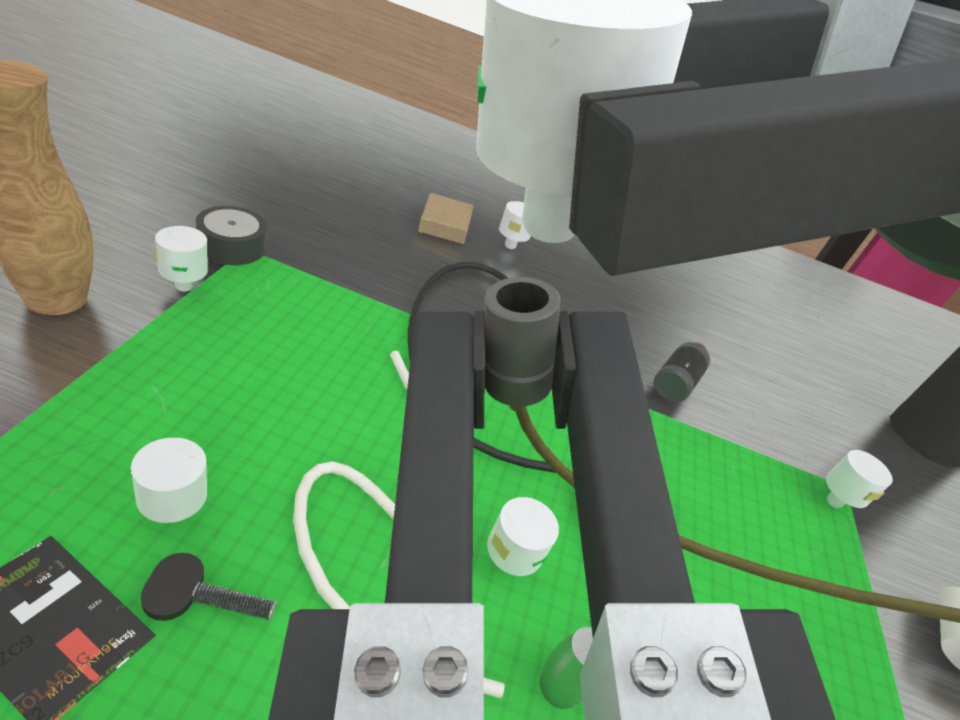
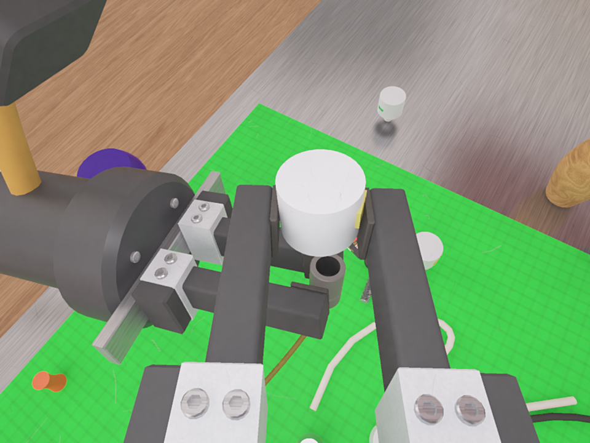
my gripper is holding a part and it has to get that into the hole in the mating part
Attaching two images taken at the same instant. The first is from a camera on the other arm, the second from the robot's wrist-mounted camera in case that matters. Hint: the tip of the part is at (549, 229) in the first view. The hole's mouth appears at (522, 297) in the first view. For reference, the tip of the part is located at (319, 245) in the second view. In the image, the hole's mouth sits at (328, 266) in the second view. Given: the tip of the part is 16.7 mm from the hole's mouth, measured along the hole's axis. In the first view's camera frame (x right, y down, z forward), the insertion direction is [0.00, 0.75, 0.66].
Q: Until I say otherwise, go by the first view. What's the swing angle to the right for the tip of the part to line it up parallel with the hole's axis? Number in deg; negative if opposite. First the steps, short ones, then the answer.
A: Tip at (549, 229)
30 mm back along its center line: (581, 39)
If it were straight, that would be at (565, 36)
The difference has a component of 16.0 px to the right
At about 7.27 px/mm, that's 16.0 / 7.27 = 2.2 mm
Its back end leans asin(2.2 / 30) = 4° that way, so its tip points to the left
Final answer: +4
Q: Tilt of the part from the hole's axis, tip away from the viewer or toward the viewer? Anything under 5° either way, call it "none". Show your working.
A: Tip at (549, 229)
30 mm back along its center line: (581, 39)
If it were straight, that would be at (565, 36)
The difference has a component of 1.3 px toward the viewer
At about 1.93 px/mm, that's 1.3 / 1.93 = 0.7 mm
Its back end leans asin(0.7 / 30) = 1° that way, so its tip points away from the viewer
Final answer: none
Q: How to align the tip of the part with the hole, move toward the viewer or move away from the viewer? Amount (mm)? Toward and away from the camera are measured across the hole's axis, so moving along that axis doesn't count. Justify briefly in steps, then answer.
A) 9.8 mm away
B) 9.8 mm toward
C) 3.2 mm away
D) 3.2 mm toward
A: The first view: tip at (549, 229), hole at (522, 297)
The second view: tip at (319, 245), hole at (328, 266)
Let g be the gap along the axis, d the offset away from the first view's camera, and s the offset to the right in the first view
s ≈ 4.1 mm
In the first view it looks 11.7 mm out along the axis: 0.82 g + 0.58 d - 0.01 s = 11.7
In the second view it looks -4.1 mm across the axis (right is positive): 0.97 d - 0.24 s = -4.1
Solving: g = 16.6 mm, d = -3.2 mm
Final answer: C
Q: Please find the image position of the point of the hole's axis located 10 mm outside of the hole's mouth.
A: (525, 252)
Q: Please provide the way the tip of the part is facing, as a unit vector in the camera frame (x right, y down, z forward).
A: [-0.07, 0.73, 0.68]
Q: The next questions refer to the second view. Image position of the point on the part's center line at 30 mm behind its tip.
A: (320, 190)
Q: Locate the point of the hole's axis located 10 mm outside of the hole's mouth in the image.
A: (329, 251)
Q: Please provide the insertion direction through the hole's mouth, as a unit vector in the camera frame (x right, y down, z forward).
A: [-0.01, 0.66, 0.75]
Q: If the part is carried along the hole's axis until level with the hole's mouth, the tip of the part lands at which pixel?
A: (317, 271)
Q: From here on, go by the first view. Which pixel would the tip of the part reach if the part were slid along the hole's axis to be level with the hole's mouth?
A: (543, 308)
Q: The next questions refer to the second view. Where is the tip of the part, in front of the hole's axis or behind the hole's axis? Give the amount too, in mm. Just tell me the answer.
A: in front, 3.1 mm
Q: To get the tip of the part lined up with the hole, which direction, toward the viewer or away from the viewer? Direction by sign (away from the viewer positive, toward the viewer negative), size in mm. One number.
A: +3.1
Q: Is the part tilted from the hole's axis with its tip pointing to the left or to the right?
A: right
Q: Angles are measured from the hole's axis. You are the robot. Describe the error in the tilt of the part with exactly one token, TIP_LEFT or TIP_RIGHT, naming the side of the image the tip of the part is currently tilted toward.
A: TIP_RIGHT
